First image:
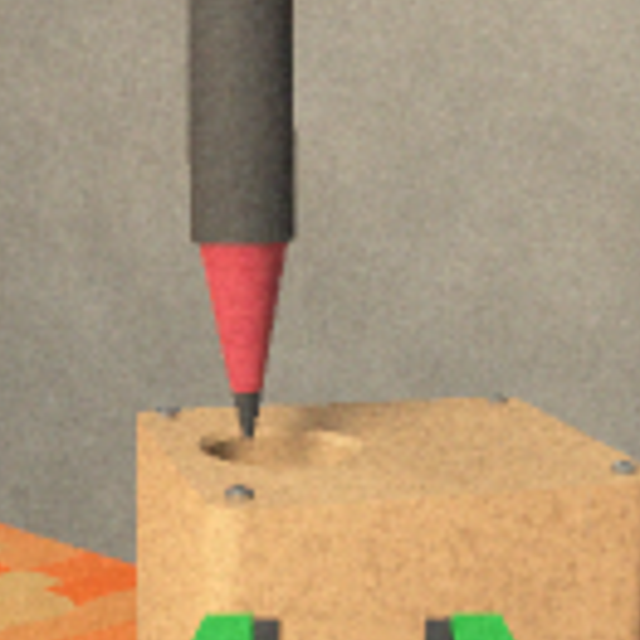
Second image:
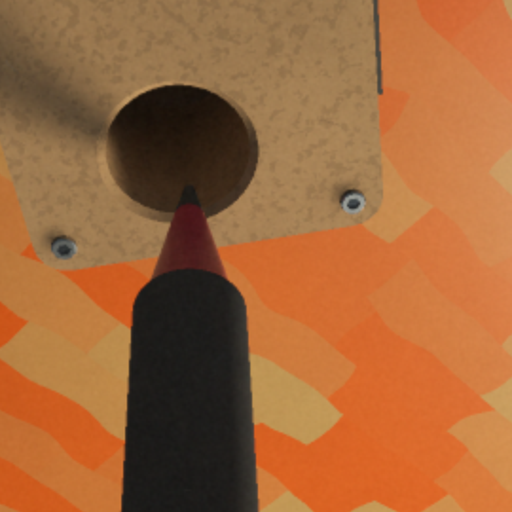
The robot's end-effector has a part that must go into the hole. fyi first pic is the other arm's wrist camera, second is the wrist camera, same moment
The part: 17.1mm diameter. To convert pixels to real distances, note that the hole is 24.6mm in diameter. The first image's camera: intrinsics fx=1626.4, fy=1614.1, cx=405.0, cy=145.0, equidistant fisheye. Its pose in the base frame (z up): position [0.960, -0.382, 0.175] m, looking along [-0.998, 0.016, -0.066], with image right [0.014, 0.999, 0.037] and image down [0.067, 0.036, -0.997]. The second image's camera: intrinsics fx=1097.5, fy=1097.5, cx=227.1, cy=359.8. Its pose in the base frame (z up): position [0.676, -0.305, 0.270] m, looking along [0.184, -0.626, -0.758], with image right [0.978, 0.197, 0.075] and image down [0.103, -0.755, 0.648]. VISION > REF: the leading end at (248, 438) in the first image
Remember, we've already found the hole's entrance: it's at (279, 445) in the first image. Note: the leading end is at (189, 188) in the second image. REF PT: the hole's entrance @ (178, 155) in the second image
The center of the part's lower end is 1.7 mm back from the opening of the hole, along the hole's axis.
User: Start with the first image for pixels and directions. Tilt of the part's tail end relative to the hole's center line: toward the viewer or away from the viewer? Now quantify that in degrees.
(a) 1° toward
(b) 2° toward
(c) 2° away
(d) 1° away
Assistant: c
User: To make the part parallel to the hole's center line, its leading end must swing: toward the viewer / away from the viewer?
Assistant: Away
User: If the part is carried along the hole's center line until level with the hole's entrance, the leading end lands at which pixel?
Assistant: (248, 448)
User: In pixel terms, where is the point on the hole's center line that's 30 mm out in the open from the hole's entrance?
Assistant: (284, 268)
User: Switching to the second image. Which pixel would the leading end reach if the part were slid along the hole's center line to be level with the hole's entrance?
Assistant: (188, 183)
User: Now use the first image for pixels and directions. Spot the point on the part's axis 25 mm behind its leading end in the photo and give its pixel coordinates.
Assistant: (244, 288)
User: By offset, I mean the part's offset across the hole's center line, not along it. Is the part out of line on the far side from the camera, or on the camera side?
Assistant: On the camera side, 2.4 mm.
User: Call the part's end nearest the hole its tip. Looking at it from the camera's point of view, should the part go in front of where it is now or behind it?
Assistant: behind
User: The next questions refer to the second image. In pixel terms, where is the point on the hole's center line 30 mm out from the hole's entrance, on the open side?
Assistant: (186, 258)
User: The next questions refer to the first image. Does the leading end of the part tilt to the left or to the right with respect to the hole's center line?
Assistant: Right
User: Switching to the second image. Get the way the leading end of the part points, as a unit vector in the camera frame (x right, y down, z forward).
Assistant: [-0.03, -0.68, 0.73]
